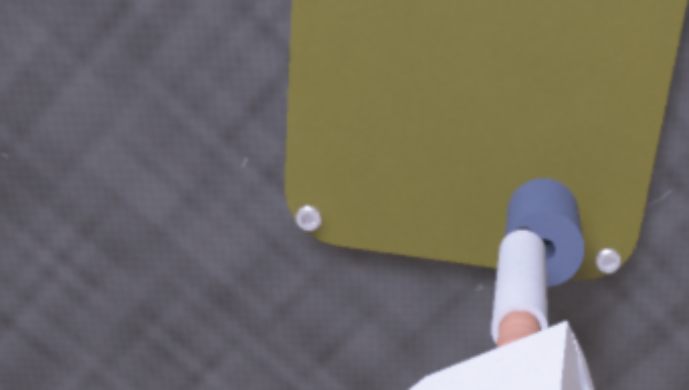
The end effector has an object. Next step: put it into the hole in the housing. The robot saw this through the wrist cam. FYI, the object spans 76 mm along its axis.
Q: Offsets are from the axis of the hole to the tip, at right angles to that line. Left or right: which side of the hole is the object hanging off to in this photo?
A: left
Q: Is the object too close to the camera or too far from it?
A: Too close
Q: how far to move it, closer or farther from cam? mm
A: farther, 3.7 mm
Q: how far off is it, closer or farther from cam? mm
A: closer, 3.7 mm
